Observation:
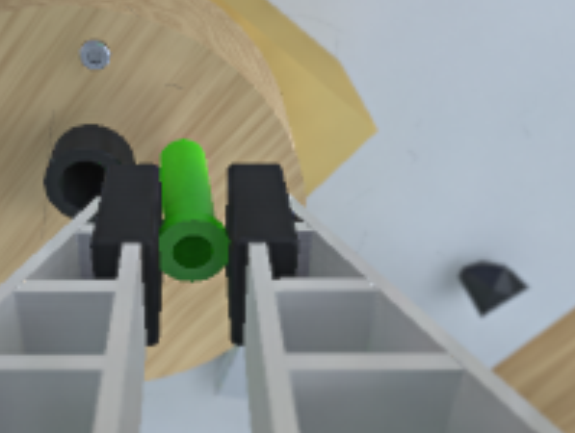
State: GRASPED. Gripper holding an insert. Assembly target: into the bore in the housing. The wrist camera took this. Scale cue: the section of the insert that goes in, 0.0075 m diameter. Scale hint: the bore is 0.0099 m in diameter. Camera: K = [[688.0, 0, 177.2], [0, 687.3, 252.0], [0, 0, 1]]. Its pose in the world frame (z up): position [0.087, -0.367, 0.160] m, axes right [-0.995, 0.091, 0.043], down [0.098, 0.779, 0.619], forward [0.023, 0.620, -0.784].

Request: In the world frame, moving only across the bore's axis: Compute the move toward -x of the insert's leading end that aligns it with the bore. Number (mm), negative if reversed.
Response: -17.2
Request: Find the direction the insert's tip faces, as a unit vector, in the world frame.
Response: [0.01, 0.05, -1.00]
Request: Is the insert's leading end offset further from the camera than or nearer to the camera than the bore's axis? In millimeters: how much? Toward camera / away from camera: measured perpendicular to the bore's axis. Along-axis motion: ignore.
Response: 10.3 mm nearer
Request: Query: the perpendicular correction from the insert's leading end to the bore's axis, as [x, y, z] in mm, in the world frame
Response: [17.2, 6.2, -0.6]
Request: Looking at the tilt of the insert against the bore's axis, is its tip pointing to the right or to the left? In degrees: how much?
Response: 3° left
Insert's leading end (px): (182, 160)
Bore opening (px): (87, 187)
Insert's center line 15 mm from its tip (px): (188, 208)
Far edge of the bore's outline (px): (85, 211)
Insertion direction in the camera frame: [0.02, -0.58, 0.81]
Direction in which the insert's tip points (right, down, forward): [-0.05, -0.58, 0.81]
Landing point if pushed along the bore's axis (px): (182, 148)
